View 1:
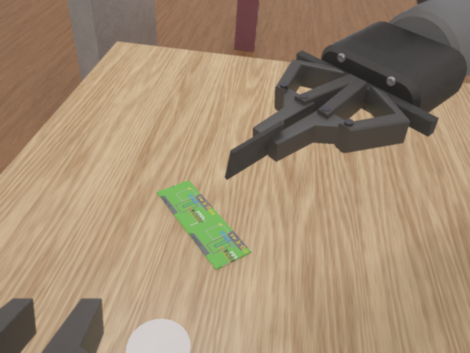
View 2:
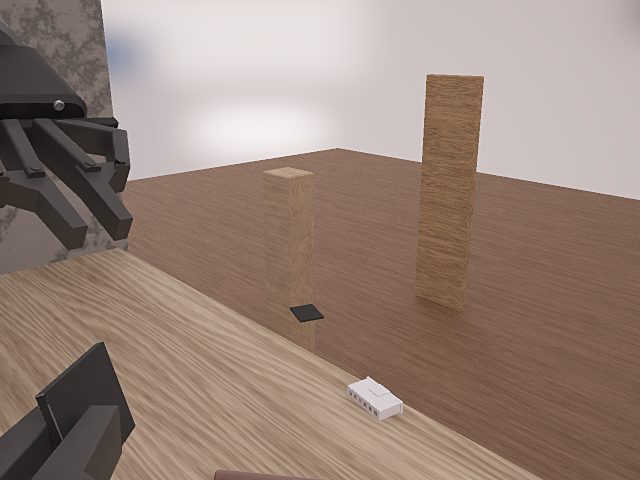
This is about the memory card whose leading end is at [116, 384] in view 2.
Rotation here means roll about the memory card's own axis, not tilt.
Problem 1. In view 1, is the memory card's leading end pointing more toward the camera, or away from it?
Toward
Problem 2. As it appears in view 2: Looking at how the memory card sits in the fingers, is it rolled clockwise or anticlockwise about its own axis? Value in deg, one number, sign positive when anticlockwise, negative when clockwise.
17
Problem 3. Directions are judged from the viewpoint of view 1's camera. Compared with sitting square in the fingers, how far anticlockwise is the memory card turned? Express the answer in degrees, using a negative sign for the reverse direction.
-17
